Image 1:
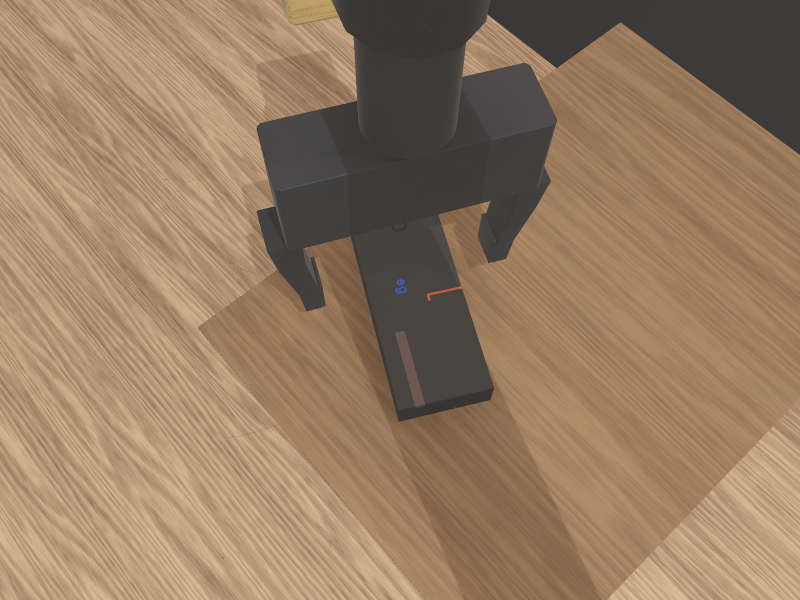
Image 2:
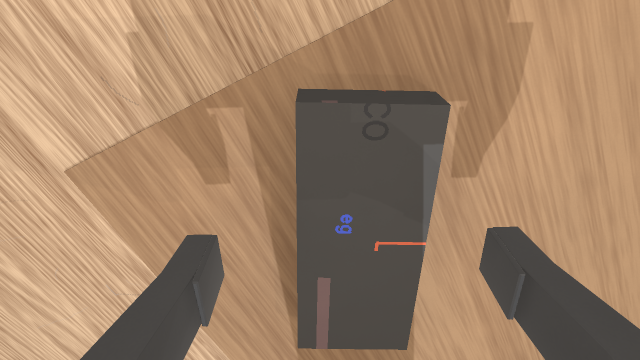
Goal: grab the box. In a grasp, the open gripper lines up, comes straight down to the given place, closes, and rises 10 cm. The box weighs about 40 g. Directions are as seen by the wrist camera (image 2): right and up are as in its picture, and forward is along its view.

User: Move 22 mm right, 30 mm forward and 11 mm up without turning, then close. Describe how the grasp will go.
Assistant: It's held firmly, and lifts cleanly.
